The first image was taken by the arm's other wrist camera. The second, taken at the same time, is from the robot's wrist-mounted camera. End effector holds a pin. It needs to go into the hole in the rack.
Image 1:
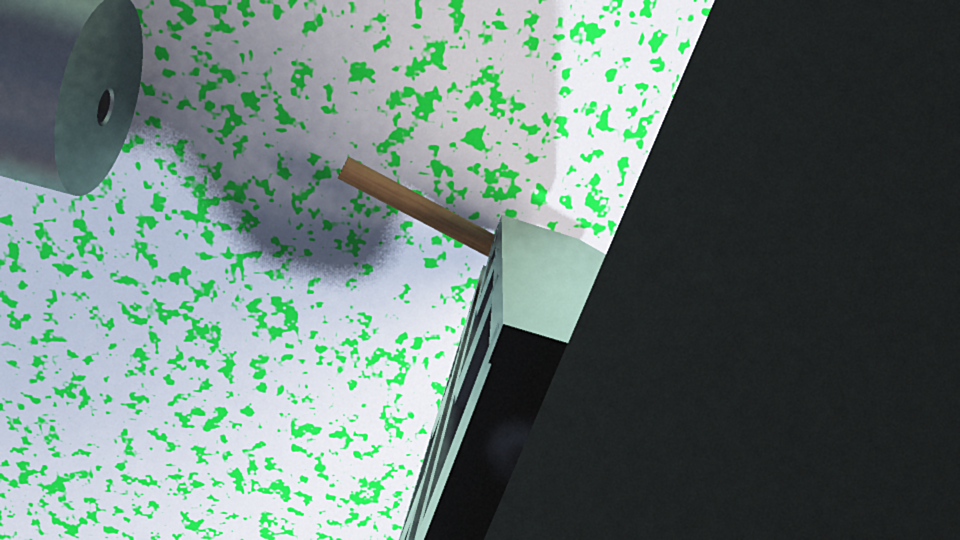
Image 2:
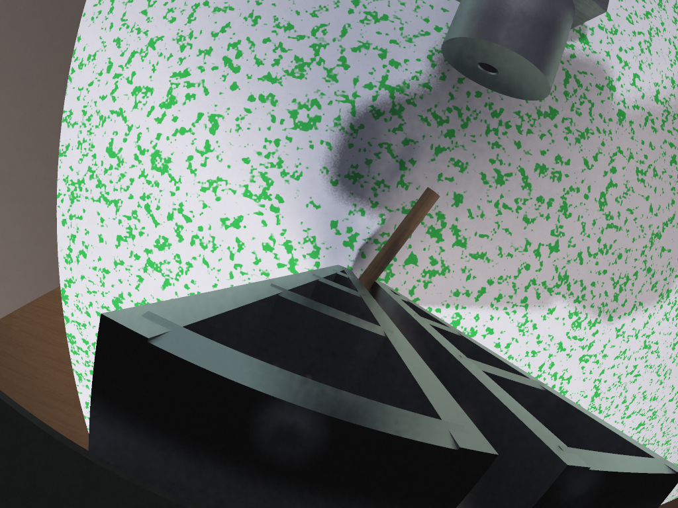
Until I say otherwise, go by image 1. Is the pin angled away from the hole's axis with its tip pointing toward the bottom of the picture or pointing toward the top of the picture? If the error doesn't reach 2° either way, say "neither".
up
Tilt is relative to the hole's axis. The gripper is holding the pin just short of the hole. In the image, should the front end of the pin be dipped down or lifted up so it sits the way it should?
down
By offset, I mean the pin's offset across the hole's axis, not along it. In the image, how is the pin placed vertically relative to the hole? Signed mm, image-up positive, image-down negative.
+2 mm
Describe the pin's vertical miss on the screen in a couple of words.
Too far up
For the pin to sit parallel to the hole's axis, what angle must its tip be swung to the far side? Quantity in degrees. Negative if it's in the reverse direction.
4
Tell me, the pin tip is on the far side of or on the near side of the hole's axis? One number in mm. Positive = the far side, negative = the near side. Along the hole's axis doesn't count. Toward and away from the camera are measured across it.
3
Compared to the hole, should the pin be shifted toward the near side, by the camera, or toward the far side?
Toward the near side, 3 mm.
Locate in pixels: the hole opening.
(105, 107)
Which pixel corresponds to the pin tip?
(343, 167)
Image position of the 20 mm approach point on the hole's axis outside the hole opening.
(215, 138)
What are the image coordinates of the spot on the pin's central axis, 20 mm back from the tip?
(430, 213)
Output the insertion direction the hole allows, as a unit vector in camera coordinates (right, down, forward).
[-0.95, -0.26, -0.19]
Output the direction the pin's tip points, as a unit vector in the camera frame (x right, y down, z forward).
[-0.86, -0.44, -0.26]
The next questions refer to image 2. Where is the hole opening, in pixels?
(487, 68)
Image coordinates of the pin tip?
(433, 191)
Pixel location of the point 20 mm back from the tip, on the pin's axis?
(396, 241)
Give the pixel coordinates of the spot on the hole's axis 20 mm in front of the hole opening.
(465, 122)
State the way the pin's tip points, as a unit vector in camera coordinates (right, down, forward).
[0.58, -0.79, -0.20]
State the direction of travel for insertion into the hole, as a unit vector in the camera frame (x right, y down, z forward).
[0.39, -0.89, -0.23]
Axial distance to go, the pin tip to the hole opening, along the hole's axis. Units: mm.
44 mm
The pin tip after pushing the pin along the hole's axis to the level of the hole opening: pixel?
(484, 72)
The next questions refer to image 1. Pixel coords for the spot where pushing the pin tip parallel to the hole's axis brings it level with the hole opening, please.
(114, 100)
